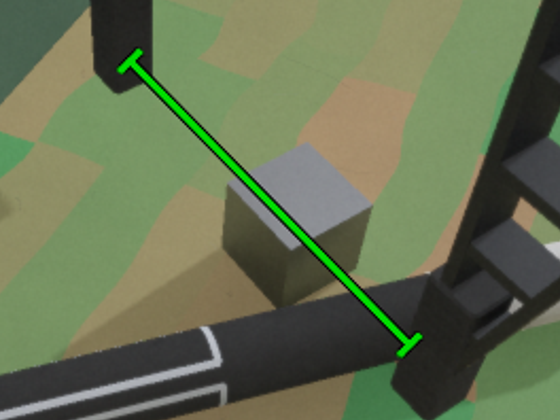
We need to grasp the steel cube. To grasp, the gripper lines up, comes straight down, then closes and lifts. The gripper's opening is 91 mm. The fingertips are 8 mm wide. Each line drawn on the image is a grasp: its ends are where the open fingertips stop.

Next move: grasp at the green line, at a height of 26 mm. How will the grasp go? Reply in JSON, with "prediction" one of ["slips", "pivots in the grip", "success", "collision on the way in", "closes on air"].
{"prediction": "closes on air"}
